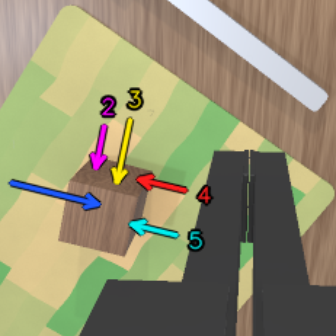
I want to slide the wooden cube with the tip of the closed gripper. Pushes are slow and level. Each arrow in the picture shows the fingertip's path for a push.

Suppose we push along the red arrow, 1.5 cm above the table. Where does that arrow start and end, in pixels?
From (185, 190) to (139, 179)

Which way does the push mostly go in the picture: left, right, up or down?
left

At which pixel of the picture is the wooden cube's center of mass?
(108, 204)

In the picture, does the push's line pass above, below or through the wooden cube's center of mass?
Above it

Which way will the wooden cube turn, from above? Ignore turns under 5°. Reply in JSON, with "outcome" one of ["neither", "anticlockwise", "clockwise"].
{"outcome": "anticlockwise"}
